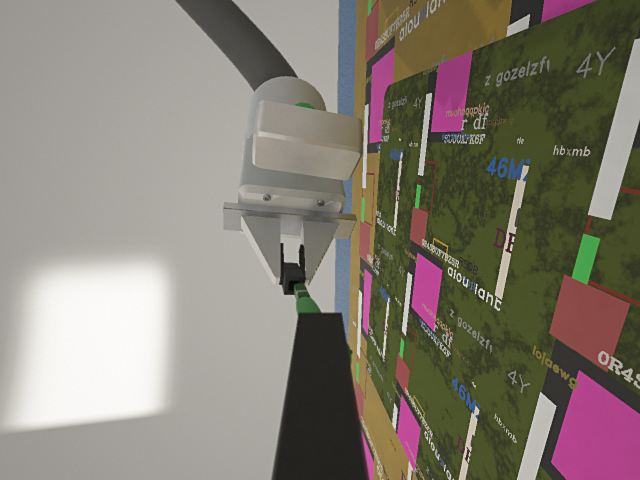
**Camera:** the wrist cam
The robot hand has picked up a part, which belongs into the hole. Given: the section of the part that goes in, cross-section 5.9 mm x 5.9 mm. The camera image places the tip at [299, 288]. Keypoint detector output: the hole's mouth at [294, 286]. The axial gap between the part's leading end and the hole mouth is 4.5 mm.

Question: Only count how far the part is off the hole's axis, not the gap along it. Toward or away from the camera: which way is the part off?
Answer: Away from the camera

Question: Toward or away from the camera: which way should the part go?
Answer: Toward the camera

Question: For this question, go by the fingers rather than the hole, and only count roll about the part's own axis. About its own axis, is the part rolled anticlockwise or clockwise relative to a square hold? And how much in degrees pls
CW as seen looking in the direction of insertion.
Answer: 0.0 deg

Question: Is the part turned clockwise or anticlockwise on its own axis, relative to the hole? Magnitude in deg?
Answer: Anticlockwise, 6.3 deg

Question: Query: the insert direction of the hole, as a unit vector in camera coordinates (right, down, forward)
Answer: [-0.19, -0.18, 0.97]

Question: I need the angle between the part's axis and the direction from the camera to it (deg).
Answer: 20.2 deg

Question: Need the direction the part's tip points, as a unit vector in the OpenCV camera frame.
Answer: [-0.19, -0.18, 0.97]

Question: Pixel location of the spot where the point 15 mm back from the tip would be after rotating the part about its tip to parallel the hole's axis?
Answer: [303, 298]

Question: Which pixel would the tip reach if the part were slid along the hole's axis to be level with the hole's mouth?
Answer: [298, 286]
